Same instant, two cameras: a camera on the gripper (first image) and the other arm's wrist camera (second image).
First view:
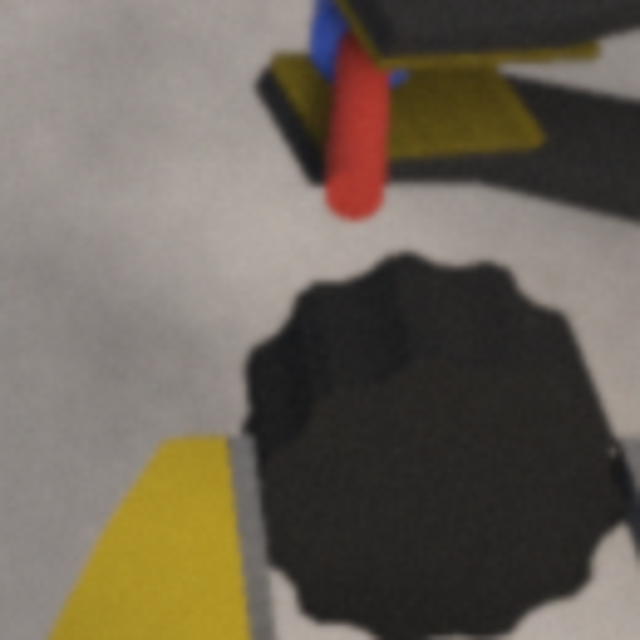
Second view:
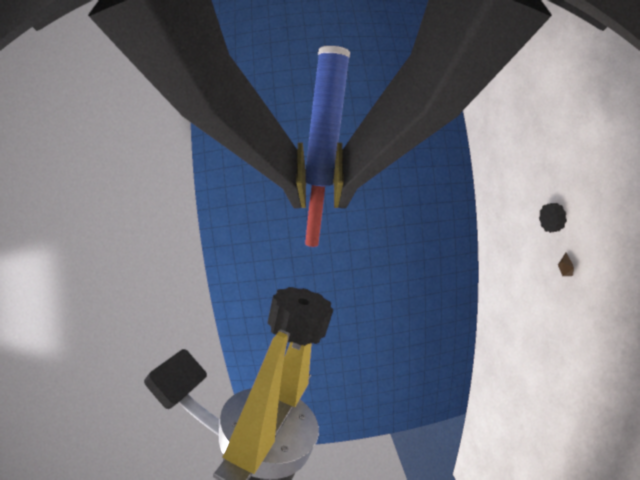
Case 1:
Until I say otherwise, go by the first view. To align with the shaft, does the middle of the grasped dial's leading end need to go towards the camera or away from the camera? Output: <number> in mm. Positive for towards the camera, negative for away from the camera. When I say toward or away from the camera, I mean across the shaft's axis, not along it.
1

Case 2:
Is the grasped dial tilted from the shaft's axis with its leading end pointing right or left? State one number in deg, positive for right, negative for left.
-9

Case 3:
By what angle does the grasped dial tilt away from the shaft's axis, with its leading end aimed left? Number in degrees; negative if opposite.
9

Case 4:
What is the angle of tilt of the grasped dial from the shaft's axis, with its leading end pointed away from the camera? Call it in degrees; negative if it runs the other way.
5

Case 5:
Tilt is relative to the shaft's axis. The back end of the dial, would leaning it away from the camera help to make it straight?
Yes

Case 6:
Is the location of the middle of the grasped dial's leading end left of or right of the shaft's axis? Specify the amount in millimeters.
right, 7 mm

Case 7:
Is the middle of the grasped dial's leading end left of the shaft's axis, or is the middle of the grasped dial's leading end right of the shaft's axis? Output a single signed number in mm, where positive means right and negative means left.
7
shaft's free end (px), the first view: (354, 196)
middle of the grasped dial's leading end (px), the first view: (411, 397)
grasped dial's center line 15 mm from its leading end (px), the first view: (435, 498)
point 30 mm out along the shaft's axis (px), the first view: (341, 378)
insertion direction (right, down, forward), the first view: [0.15, -0.57, 0.81]
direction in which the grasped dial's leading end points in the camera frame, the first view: [0.00, -0.50, 0.87]
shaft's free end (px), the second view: (311, 244)
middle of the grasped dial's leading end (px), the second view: (303, 301)
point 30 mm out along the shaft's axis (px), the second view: (306, 294)
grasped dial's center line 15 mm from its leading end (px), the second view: (297, 324)
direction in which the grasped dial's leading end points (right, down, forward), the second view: [0.25, -0.93, -0.26]
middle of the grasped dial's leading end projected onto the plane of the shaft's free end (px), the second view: (309, 249)
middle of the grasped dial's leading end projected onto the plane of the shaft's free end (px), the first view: (415, 209)

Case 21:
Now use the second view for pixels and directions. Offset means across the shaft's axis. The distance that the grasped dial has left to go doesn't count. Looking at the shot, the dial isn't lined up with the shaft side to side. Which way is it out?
Left
